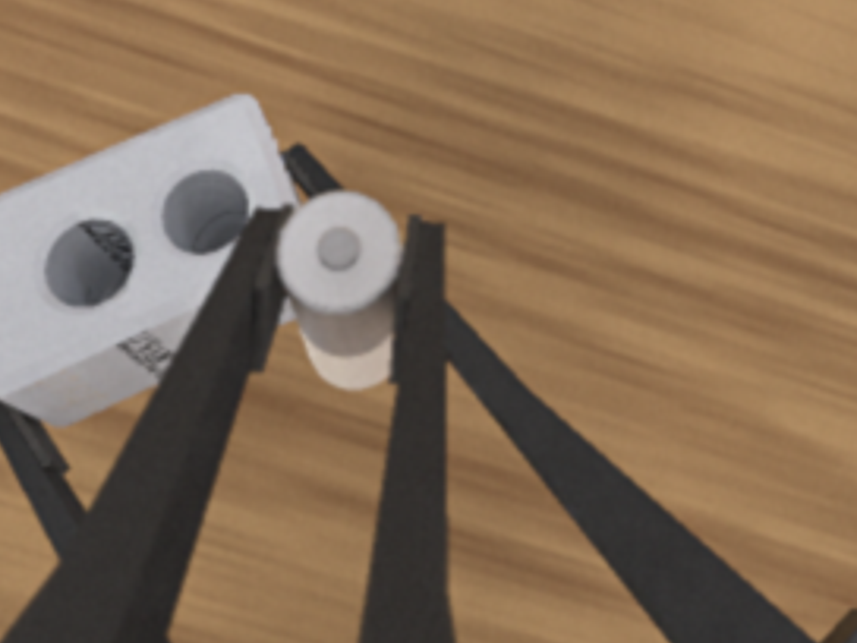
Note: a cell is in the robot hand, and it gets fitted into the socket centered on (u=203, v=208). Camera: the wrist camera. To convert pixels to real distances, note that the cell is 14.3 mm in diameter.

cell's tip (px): (356, 339)
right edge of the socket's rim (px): (247, 209)
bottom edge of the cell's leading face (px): (353, 389)
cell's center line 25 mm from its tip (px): (349, 300)
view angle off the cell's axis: 12°
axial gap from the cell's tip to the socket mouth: 17.3 mm
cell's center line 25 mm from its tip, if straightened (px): (336, 299)
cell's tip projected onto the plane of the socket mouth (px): (368, 362)
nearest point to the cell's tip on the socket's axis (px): (180, 176)
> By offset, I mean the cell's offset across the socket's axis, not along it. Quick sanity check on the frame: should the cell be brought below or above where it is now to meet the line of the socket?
Above
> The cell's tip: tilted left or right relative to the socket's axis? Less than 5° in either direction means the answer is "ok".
ok
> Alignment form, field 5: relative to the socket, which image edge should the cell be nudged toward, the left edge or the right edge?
Left edge
